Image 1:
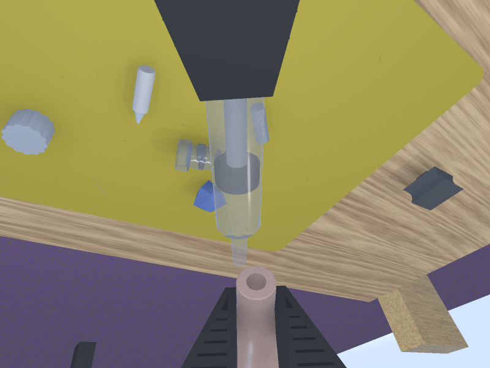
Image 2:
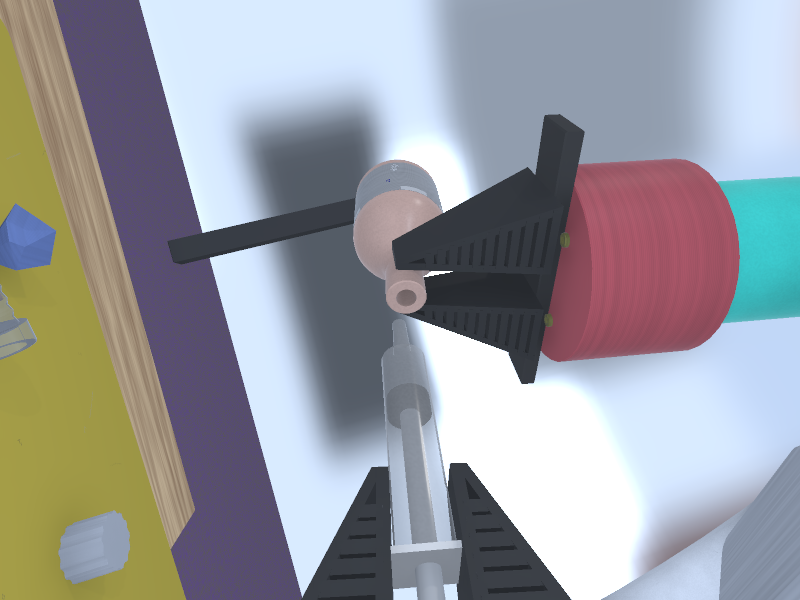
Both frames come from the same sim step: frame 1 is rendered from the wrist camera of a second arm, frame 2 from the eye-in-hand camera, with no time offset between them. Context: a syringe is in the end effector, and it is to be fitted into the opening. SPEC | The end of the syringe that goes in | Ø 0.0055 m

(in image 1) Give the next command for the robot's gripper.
Shift the syringe 6 mm to the right and 3 mm toward the viewer. Then slide it straight in.

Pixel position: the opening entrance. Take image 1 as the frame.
(256, 281)

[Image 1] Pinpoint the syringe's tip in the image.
(239, 261)

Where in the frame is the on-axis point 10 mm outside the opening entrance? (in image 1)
(256, 262)

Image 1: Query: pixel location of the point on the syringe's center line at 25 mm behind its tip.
(238, 205)

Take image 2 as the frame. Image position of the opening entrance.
(406, 298)

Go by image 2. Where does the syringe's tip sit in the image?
(399, 324)

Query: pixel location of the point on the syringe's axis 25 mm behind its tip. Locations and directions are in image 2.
(405, 376)

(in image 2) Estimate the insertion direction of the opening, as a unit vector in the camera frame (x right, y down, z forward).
[-0.04, -0.58, 0.81]

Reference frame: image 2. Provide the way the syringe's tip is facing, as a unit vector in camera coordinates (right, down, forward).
[-0.07, -0.58, 0.81]

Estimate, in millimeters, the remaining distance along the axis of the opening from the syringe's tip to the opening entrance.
7 mm

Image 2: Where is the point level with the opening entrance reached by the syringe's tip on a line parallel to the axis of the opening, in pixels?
(398, 311)

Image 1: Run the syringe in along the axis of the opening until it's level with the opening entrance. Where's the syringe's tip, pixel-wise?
(239, 275)

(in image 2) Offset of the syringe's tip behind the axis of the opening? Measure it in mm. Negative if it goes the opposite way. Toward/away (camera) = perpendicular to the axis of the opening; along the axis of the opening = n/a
5

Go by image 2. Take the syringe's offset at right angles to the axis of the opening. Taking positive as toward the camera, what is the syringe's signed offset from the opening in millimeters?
-5 mm
